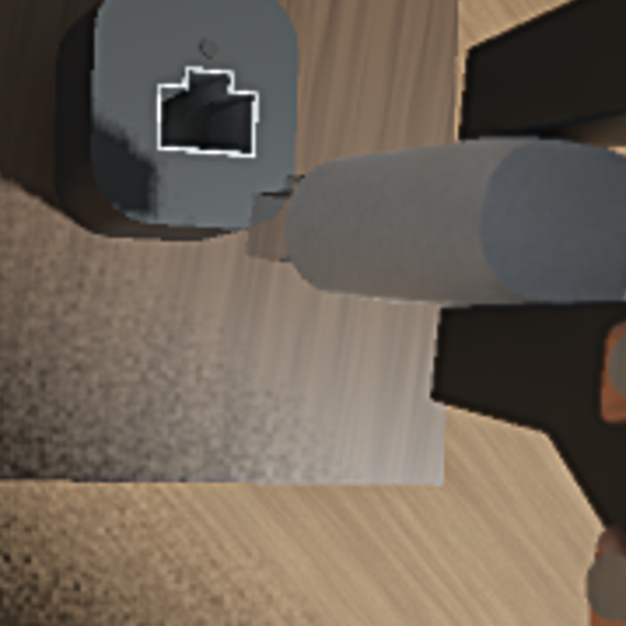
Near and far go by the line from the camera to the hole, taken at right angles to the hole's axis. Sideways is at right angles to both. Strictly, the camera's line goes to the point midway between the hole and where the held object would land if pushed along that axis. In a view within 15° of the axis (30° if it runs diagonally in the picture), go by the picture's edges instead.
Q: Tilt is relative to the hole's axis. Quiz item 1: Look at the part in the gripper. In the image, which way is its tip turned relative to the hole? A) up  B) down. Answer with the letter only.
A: A

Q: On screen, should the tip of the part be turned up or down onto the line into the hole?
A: down

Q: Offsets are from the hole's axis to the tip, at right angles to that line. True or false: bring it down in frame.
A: False

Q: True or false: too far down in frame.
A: True

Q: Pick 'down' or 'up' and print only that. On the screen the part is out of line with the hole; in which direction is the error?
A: down

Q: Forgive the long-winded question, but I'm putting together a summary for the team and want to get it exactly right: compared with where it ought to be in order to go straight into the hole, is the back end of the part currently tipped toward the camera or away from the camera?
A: Toward

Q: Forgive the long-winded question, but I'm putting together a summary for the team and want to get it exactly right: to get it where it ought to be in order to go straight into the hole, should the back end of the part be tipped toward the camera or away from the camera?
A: Away

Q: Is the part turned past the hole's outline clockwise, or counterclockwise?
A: clockwise
